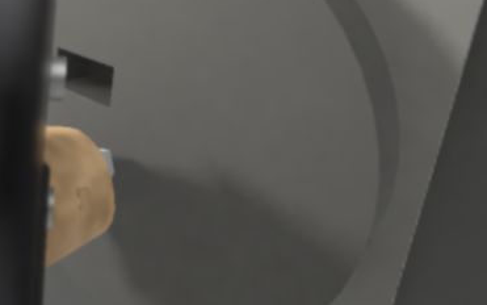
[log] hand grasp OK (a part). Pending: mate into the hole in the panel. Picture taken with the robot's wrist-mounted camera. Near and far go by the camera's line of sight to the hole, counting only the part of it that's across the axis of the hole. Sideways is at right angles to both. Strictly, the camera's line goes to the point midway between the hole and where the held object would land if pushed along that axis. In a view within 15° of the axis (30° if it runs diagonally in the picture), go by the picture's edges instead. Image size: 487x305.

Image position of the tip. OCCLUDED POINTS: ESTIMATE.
(95, 159)
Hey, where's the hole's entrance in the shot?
(82, 76)
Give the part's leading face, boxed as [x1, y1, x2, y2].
[77, 147, 113, 172]
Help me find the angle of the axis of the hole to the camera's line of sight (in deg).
44.1°
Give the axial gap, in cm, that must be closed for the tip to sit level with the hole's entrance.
0.35 cm
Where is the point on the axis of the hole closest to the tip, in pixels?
(71, 79)
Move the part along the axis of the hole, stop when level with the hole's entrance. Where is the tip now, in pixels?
(105, 154)
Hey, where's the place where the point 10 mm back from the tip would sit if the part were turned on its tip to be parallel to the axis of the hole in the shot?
(62, 174)
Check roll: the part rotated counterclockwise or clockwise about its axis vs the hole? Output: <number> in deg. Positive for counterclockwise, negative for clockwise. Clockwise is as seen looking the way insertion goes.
+21.3
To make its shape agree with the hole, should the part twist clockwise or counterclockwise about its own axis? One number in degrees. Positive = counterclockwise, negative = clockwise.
-21.3
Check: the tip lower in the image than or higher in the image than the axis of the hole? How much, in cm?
lower, 1.76 cm
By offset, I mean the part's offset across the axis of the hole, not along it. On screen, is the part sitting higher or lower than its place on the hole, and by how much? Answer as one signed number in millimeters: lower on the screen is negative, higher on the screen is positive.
-17.6 mm
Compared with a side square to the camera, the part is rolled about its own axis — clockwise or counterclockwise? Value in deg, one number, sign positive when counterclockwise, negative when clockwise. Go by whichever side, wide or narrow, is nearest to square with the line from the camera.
-19.8
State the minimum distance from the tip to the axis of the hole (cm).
1.77 cm
